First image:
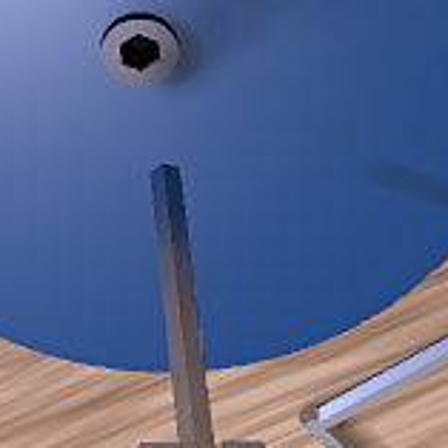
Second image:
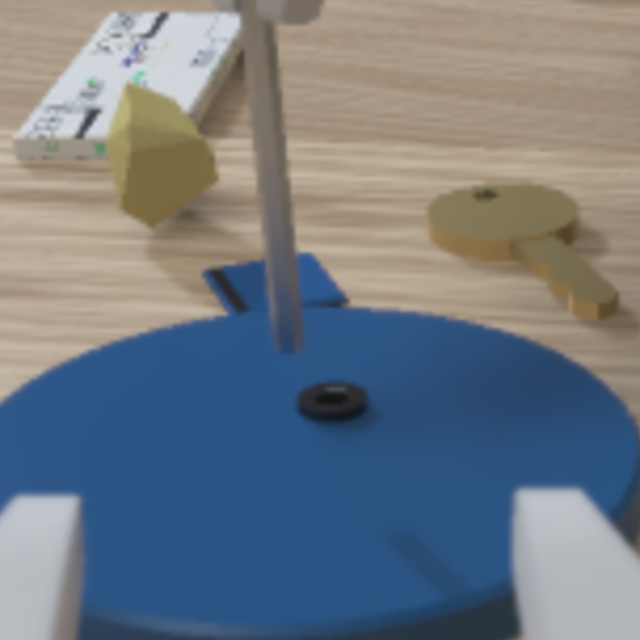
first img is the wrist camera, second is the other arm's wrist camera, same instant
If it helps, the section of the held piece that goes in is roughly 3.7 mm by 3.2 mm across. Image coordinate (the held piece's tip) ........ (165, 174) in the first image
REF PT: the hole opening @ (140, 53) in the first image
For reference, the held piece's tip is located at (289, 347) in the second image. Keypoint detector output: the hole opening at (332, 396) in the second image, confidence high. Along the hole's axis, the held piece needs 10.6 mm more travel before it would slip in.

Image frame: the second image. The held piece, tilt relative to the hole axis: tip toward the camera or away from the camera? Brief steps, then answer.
Tip at (289, 347)
30 mm back along its center line: (266, 114)
If it were straight, that would be at (273, 103)
The difference has a component of 9.0 px toward the camera
At about 2.98 px/mm, that's 9.0 / 2.98 = 3.0 mm
Its tail end leans asin(3.0 / 30) = 6° that way, so its tip points away from the camera
=> Away
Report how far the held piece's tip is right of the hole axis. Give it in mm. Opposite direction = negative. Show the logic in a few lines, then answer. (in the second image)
Tip at (289, 347), hole at (332, 396)
Gap along the axis ≈ 10.6 mm
Pushed straight in, it lands at (294, 428)
Its miss has a component of 39.6 px left
Scale that way ≈ 8.33 px/mm
Offset = 39.6 / 8.33 = 4.8 mm
=> -4.8
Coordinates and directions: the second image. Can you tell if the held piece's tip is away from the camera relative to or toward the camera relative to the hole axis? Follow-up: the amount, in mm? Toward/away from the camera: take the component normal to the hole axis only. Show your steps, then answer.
The second image: tip at (289, 347), hole at (332, 396)
The first image: tip at (165, 174), hole at (140, 53)
Let g be the gap along the axis, d the offset away from the second image's camera, and s the offset to the right in the second image
s ≈ -4.8 mm
In the second image it looks 6.0 mm out along the axis: 0.9 g + 0.44 d = 6.0
In the first image it looks 13.2 mm out along the axis: 0.52 g - 0.58 d - 0.62 s = 13.2
Solving: g = 10.6 mm, d = -8.1 mm
=> 8.1 mm toward
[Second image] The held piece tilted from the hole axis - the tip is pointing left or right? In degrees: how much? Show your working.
Tip at (289, 347)
30 mm back along its center line: (266, 114)
If it were straight, that would be at (273, 103)
The difference has a component of 7.7 px left
At about 9.03 px/mm, that's 7.7 / 9.03 = 0.9 mm
Its tail end leans asin(0.9 / 30) = 2° that way, so its tip points right
=> 2° right
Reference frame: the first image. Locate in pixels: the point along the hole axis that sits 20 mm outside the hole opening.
(141, 157)
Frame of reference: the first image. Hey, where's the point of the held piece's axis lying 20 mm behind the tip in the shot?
(180, 303)
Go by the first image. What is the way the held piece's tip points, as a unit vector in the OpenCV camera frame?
[-0.09, -0.74, 0.67]
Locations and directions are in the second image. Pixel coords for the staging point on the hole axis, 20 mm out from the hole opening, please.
(323, 245)
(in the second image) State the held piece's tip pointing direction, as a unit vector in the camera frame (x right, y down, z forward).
[0.08, 0.85, 0.51]
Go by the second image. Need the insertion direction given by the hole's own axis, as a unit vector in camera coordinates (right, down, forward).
[0.06, 0.90, 0.43]
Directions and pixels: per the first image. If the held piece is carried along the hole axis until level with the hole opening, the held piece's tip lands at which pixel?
(163, 119)
